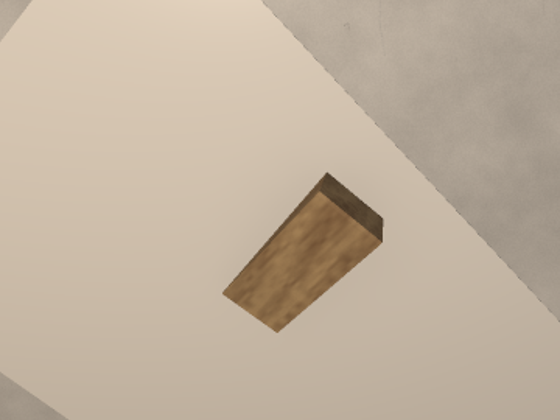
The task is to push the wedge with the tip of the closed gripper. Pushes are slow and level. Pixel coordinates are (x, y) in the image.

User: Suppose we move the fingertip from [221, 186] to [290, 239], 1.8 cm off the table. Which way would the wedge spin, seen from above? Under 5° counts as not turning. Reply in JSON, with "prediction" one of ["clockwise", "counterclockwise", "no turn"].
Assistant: {"prediction": "no turn"}
